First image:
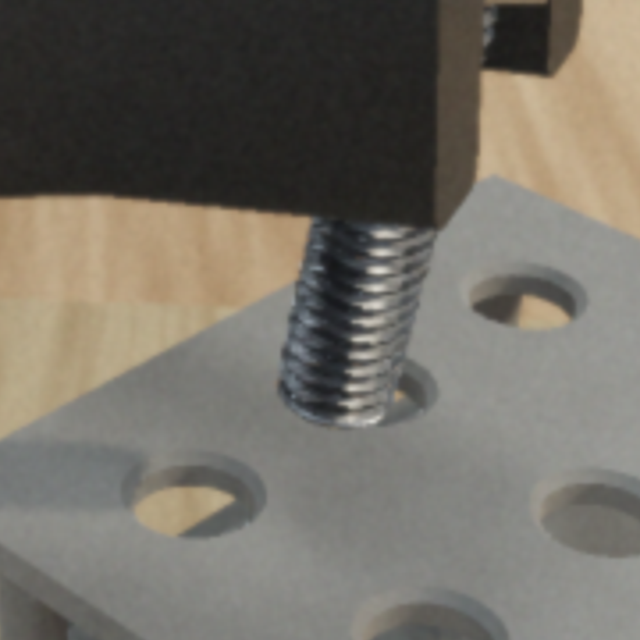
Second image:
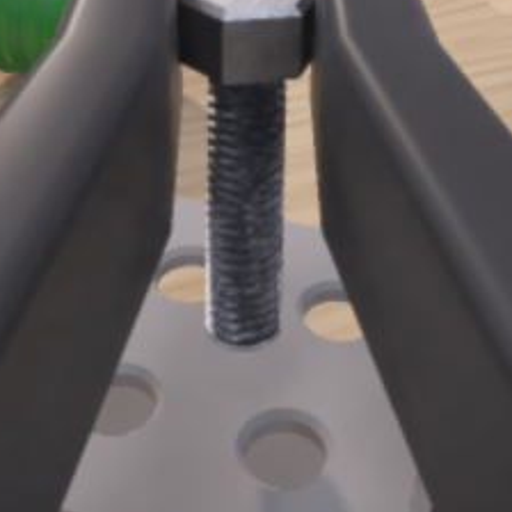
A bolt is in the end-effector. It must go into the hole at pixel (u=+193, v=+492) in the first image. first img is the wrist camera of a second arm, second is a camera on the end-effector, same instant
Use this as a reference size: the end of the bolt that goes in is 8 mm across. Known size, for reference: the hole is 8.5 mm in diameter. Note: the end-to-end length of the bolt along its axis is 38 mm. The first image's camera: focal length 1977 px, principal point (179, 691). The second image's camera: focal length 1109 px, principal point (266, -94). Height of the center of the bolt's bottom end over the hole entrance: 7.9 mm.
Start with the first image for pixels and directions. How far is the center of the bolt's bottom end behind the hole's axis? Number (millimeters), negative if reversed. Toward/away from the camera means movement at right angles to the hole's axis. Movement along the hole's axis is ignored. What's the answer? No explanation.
+1.2
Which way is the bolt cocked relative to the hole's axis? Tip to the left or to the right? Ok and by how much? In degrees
6° left
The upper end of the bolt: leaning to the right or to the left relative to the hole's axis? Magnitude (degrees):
6° right
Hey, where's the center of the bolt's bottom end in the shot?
(333, 394)
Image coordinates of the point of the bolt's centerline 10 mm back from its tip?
(364, 266)
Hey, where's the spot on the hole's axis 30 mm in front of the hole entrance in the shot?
(212, 75)
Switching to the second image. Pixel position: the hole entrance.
(284, 447)
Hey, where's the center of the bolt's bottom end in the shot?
(243, 329)
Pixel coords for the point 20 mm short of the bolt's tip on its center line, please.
(246, 155)
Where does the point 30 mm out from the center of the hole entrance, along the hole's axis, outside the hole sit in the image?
(291, 200)
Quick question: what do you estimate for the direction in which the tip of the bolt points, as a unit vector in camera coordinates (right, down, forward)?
[-0.02, 0.96, 0.26]
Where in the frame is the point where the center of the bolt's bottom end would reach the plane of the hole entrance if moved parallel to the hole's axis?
(243, 386)
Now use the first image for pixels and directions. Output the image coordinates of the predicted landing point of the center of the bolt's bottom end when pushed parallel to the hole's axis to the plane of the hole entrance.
(323, 491)
